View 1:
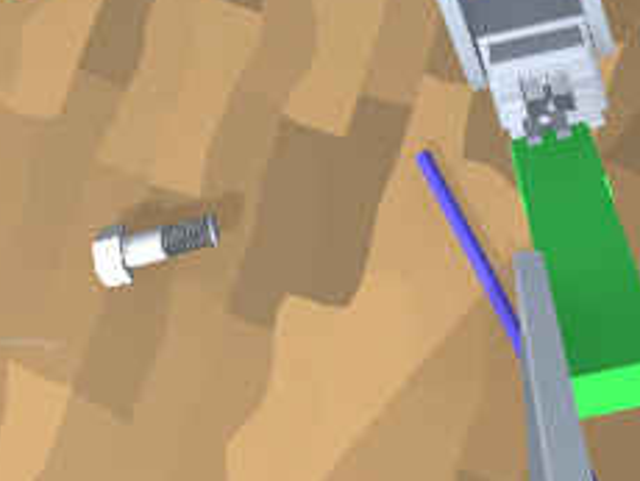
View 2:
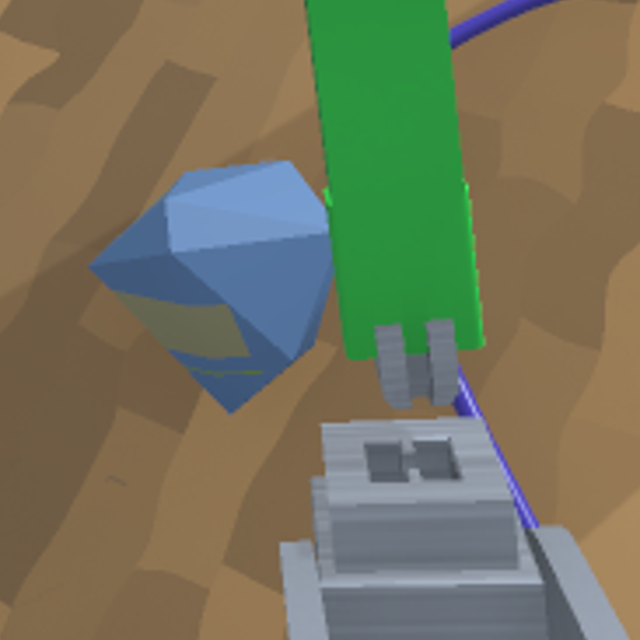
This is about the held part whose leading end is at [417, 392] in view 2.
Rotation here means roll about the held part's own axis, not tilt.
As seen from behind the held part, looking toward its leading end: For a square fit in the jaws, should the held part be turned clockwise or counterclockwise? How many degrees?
11° clockwise

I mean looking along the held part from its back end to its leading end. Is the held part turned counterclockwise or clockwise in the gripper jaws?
counterclockwise

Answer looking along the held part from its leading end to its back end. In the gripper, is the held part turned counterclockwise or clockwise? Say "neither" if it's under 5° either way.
clockwise

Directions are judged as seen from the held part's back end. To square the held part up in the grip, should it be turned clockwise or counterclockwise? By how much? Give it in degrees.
11° clockwise
